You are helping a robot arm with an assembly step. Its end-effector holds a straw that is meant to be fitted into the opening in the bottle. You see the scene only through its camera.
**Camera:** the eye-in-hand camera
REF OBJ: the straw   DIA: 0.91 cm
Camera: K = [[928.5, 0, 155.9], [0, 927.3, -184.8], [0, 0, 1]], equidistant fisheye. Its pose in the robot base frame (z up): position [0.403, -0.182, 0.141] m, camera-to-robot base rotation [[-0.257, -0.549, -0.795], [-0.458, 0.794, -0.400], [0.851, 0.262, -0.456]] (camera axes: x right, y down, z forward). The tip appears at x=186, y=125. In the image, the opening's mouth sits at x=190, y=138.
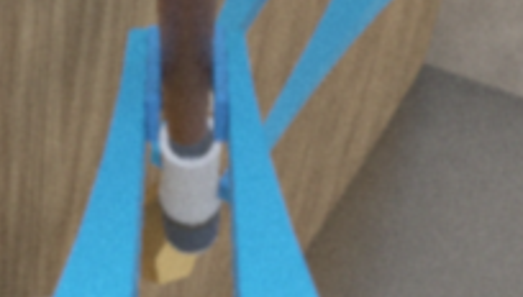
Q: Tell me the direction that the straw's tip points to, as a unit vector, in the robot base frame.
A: [-0.97, 0.13, -0.19]
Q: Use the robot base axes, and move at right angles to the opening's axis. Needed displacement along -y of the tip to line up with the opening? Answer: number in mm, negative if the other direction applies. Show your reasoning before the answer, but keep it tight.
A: Move right ≈ 0.8 mm, along [-0.22, -0.47, 0.86]
Move farther from the camera ≈ 1.4 mm, along [-0.07, -0.87, -0.49]
y: 0.8 × -0.47 + 1.4 × -0.87 = -1.6 mm
=> 1.6
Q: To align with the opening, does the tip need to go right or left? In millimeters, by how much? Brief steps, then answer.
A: Tip at x=186, y=125, opening at x=190, y=138
Gap along the axis ≈ 12.7 mm
Pushed straight in, it lands at x=187, y=144
Its miss has a component of 3.5 px left
Scale that way ≈ 4.48 px/mm
Offset = 3.5 / 4.48 = 0.8 mm
=> 0.8 mm right
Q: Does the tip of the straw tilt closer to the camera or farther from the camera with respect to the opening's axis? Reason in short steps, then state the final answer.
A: If it were straight, the straw would be seen about 20° from end-on
It's seen about 17° from end-on
Its back end leans 20 - 17 = 3° closer to the camera, so its tip points farther from the camera
=> Farther
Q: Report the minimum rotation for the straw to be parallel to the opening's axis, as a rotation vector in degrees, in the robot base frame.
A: [1, 2, -2]
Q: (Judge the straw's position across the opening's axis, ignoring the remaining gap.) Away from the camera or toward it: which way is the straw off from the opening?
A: toward
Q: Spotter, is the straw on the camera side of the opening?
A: Yes
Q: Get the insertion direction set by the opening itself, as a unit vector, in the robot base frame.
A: [-0.97, 0.17, -0.16]
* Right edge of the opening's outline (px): x=214, y=138
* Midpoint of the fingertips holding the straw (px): x=186, y=46
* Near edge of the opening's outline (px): x=190, y=160
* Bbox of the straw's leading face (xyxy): [165, 105, 208, 145]
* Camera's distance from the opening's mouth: 21.2 cm
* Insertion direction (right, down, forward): [0.04, 0.63, 0.78]
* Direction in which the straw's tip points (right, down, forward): [0.03, 0.59, 0.81]
